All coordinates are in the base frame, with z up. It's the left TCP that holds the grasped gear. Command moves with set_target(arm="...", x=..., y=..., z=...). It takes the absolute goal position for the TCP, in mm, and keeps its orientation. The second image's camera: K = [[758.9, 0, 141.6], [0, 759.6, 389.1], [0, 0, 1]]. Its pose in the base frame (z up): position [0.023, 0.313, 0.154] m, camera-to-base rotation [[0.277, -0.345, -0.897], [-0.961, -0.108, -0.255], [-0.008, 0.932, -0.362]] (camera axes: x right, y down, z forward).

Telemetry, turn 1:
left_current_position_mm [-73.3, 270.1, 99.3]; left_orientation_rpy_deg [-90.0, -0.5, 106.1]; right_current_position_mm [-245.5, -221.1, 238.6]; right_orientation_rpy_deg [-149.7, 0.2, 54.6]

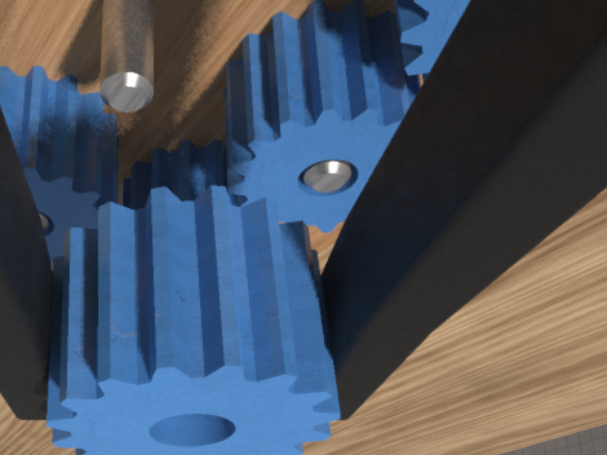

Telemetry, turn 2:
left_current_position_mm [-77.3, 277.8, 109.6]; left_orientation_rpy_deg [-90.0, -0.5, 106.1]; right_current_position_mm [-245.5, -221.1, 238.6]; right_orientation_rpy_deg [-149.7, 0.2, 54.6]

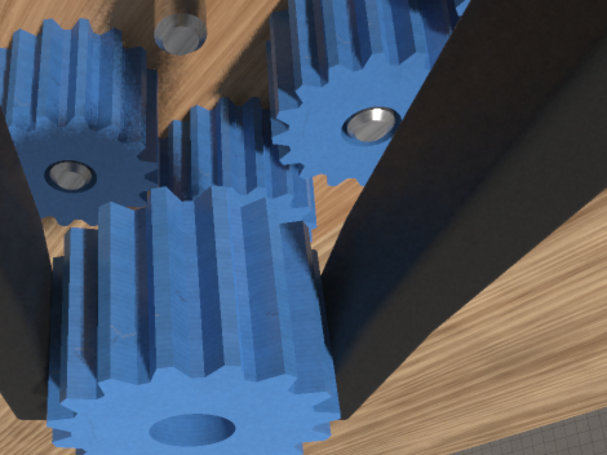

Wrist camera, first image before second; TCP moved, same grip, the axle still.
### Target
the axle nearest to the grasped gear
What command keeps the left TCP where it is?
set_target(arm="left", x=-77.3, y=277.8, z=109.6)
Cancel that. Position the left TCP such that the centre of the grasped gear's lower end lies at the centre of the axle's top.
set_target(arm="left", x=-78.0, y=277.6, z=66.9)
